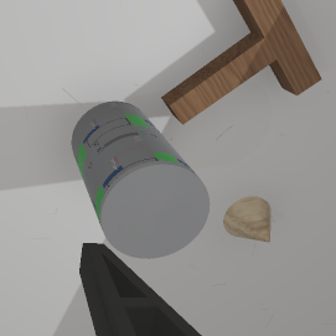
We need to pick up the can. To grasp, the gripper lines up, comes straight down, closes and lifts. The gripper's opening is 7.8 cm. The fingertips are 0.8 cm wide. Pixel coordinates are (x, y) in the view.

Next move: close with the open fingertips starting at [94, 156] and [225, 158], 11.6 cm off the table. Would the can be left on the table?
Yes
